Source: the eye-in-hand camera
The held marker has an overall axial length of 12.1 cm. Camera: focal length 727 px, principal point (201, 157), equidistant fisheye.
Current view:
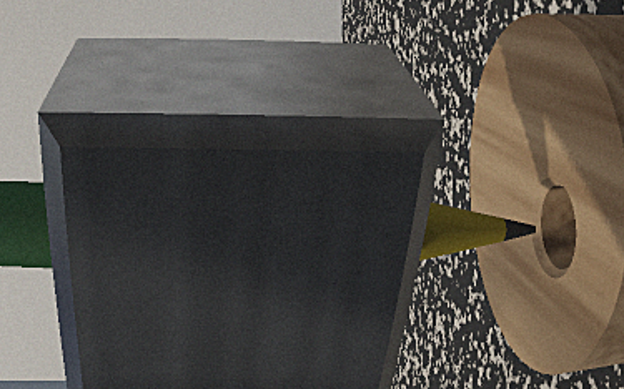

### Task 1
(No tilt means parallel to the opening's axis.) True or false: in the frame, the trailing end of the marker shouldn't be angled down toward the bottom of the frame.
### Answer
False
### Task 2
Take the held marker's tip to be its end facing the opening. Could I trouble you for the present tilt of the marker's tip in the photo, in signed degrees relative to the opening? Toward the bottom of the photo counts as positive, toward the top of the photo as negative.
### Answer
+3.7°
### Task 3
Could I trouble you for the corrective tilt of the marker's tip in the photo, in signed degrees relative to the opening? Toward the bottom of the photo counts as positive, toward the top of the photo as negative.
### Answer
-3.7°
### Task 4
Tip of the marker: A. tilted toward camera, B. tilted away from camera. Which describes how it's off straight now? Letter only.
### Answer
B
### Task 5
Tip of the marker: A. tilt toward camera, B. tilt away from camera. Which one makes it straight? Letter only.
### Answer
A
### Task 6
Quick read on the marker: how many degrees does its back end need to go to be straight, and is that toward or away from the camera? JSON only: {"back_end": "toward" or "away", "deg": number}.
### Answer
{"back_end": "away", "deg": 2.5}
